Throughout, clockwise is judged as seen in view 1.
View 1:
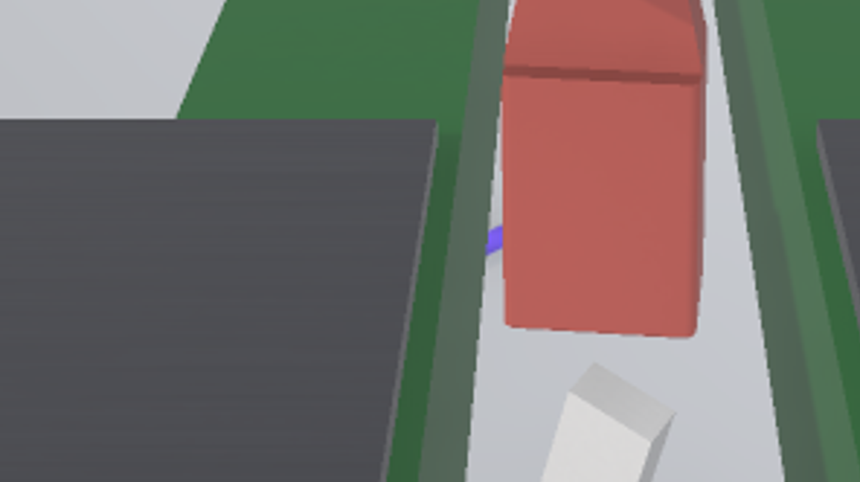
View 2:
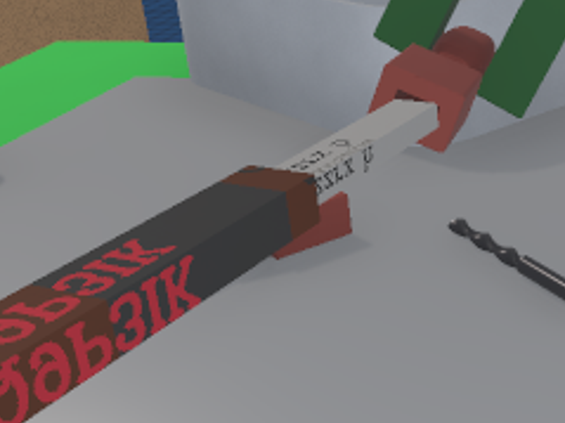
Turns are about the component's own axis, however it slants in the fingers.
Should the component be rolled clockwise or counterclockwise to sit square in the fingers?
counterclockwise

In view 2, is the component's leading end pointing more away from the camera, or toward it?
toward

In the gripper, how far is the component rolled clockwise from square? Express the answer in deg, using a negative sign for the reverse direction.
6
